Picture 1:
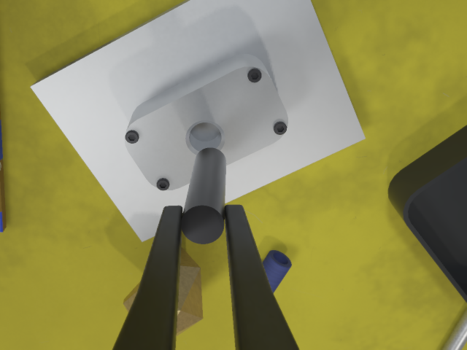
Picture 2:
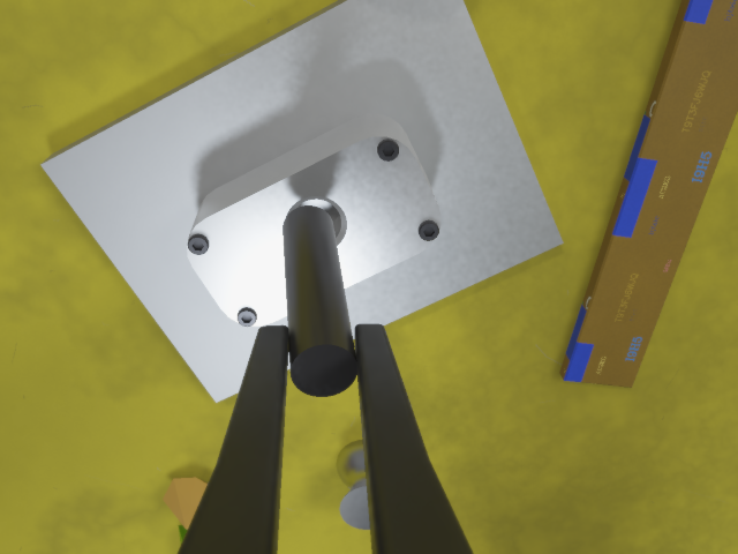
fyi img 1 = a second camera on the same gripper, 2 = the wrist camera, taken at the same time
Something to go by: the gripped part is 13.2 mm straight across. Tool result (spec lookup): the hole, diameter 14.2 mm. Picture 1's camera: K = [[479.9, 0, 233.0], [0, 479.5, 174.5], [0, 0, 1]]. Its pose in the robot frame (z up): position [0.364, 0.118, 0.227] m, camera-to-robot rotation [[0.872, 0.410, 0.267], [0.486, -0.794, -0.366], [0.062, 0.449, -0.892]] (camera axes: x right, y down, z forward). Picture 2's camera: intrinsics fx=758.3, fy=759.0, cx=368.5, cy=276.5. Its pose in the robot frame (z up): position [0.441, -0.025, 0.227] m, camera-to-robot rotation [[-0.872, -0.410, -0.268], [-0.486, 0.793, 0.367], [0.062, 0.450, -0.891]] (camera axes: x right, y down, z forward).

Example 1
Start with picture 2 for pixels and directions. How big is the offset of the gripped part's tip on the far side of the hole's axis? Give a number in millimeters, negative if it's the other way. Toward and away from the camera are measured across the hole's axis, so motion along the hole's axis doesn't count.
-4.9

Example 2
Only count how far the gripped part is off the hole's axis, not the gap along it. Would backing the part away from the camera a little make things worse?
No

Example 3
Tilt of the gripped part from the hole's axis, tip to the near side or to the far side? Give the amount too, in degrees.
Near side, 6 degrees

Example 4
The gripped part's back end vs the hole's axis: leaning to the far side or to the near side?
Far side

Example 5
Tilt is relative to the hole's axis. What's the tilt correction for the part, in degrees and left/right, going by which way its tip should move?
4° right

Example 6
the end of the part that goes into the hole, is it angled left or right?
left

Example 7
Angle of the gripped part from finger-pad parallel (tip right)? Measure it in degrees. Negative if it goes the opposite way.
-4
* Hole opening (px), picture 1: (205, 139)
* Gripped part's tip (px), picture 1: (210, 162)
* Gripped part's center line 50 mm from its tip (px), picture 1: (203, 214)
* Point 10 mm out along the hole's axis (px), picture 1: (205, 148)
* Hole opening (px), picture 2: (316, 225)
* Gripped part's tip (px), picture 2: (308, 228)
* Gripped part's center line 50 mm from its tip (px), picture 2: (321, 348)
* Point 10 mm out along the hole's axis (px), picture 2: (316, 240)
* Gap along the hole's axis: 13.6 mm
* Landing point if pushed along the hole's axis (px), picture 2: (308, 208)
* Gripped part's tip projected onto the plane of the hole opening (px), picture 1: (209, 149)

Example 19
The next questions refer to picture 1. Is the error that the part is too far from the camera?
Yes

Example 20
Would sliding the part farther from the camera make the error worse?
Yes
